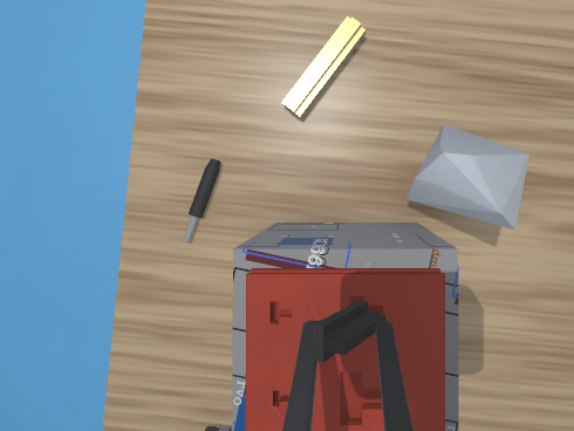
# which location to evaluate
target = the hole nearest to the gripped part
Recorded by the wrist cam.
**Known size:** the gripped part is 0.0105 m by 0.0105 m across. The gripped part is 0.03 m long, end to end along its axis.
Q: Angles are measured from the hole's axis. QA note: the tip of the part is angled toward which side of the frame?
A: Right
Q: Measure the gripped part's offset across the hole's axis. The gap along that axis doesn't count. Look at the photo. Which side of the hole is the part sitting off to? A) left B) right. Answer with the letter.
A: B
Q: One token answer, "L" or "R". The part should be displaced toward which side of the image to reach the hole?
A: L
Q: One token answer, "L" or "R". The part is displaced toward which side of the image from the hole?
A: R
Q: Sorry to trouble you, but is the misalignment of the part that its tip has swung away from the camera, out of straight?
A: Yes
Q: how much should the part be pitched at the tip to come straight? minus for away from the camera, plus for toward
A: +8°
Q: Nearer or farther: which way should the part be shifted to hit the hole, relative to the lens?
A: Farther
